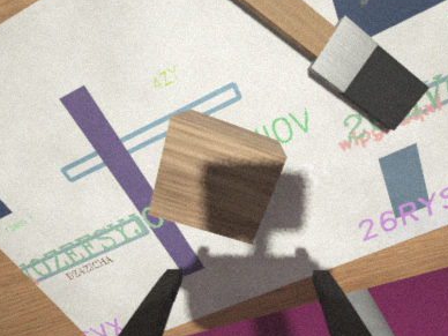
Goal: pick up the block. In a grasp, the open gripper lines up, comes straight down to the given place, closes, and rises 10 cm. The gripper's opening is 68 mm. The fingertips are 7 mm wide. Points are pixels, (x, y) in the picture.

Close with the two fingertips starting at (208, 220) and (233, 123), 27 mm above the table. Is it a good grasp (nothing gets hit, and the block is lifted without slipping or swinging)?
Yes
